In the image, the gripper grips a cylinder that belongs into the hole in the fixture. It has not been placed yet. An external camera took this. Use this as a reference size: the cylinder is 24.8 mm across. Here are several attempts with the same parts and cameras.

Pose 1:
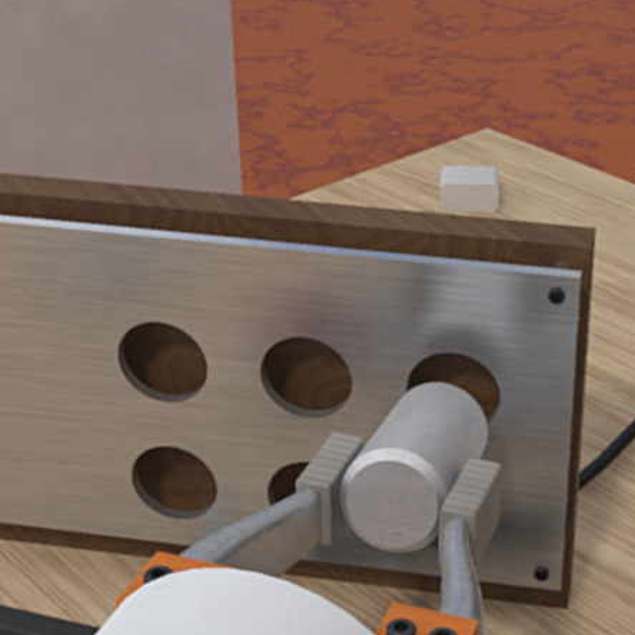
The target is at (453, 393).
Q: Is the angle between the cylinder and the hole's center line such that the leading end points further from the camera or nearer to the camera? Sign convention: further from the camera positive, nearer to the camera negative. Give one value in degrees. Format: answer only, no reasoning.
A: 12
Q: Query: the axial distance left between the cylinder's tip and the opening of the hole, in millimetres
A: 16

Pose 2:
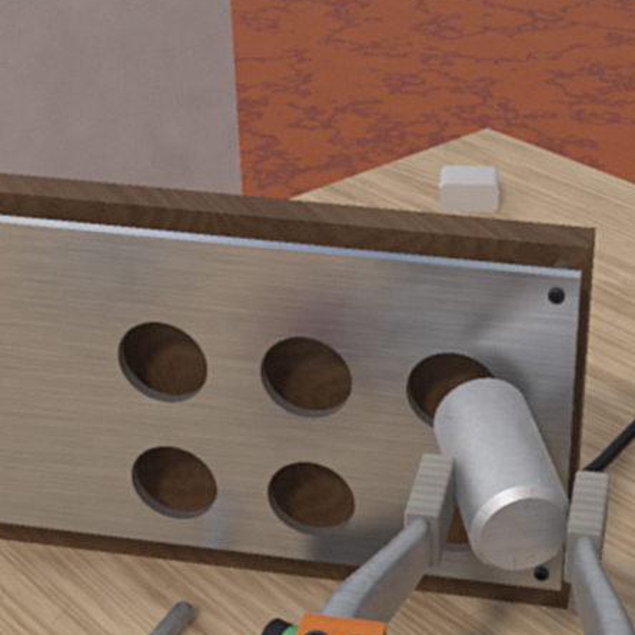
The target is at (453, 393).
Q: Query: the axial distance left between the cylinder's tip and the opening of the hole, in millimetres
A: 6

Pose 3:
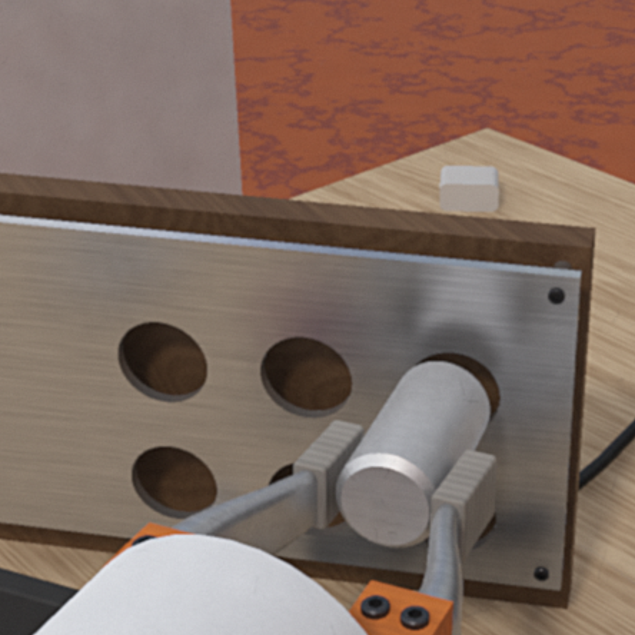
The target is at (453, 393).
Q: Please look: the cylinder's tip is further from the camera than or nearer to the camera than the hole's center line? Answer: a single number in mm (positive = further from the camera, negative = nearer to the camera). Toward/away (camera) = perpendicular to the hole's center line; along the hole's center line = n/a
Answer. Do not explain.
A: -4
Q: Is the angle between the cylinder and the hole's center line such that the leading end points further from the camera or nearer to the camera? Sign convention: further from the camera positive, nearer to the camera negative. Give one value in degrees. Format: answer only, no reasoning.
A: 1
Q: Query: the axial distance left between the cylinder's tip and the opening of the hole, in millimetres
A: 10

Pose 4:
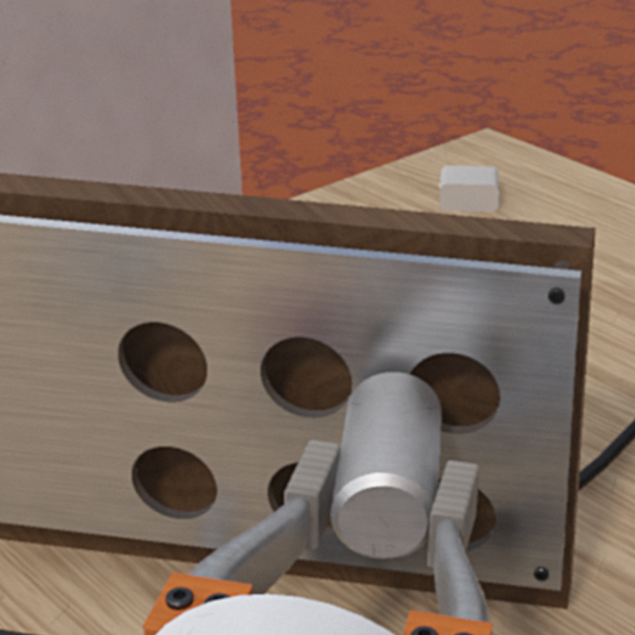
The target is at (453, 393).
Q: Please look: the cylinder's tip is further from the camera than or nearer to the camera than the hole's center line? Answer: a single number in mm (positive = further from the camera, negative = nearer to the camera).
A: 10
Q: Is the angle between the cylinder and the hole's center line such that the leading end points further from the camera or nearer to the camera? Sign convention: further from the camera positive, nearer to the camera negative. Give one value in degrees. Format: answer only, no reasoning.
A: 3
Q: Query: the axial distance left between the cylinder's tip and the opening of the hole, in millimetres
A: 2

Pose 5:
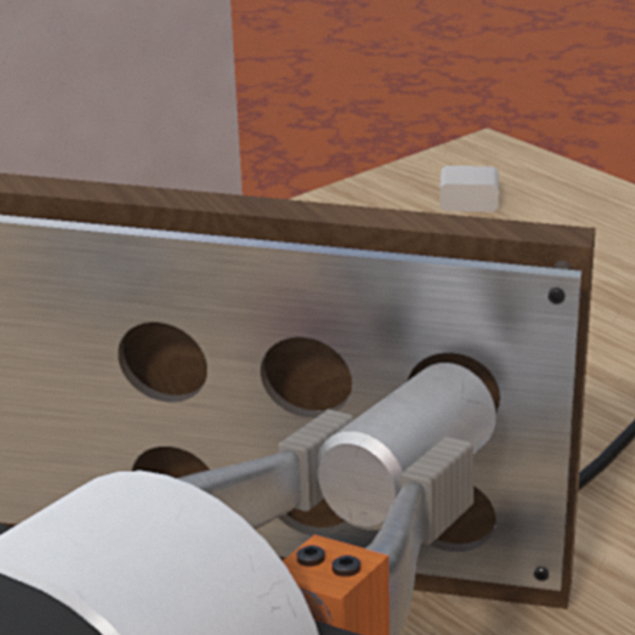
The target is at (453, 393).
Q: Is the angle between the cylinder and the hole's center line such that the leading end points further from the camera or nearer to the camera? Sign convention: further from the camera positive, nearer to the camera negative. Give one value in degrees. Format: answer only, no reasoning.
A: 2
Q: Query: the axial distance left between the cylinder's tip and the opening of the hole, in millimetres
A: 5

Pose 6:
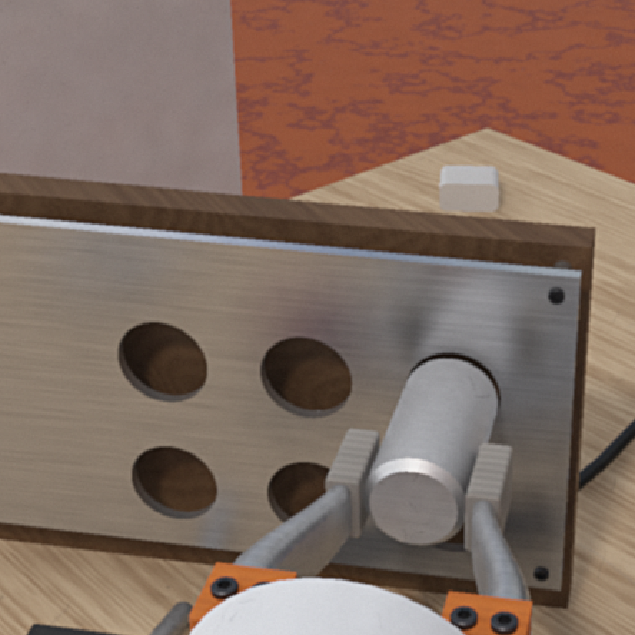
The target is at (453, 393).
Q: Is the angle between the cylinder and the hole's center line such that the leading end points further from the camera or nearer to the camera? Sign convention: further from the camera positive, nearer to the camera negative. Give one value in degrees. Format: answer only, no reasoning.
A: 0
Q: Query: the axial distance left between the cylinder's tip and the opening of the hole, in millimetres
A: 1

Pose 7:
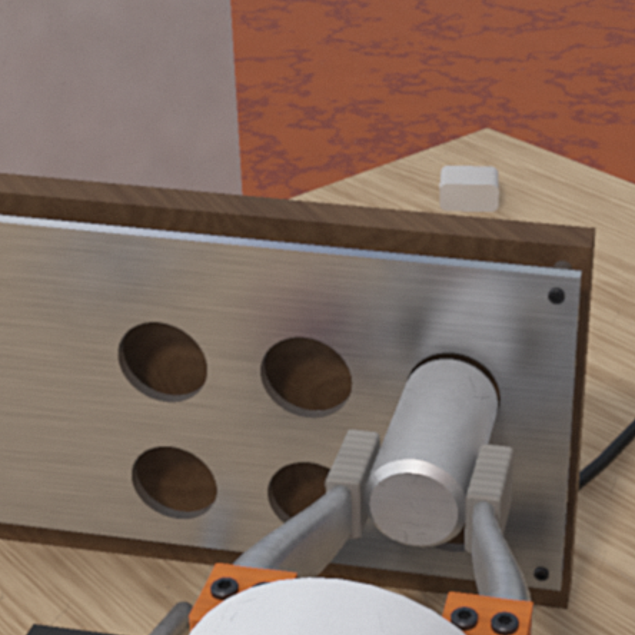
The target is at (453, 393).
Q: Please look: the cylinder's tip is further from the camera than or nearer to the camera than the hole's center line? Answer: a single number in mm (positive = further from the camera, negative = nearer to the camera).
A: 0
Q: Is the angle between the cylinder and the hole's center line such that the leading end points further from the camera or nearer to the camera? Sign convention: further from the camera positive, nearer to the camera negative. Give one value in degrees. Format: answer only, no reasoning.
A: 0
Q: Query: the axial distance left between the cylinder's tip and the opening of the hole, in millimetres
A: 1

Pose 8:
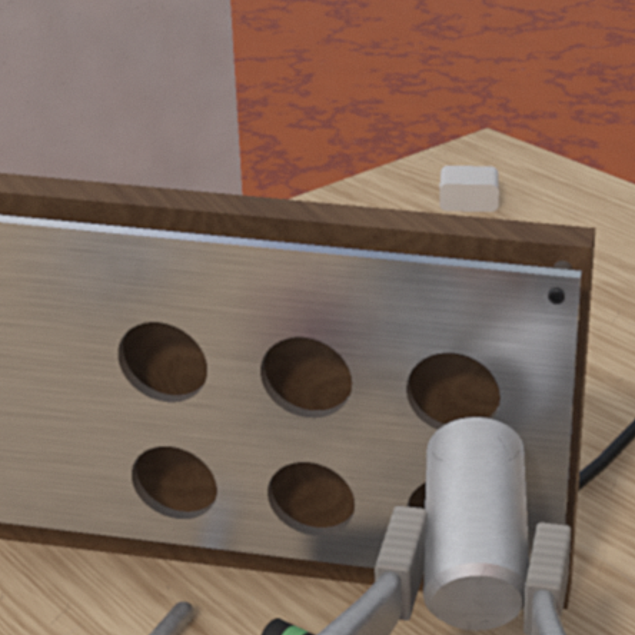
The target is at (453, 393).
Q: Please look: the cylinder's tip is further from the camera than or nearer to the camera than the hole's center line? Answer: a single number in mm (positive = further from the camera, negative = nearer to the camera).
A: 5
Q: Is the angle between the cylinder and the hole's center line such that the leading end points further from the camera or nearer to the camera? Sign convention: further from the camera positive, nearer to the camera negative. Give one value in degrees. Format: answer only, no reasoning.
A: -10
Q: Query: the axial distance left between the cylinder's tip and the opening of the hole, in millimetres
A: 12
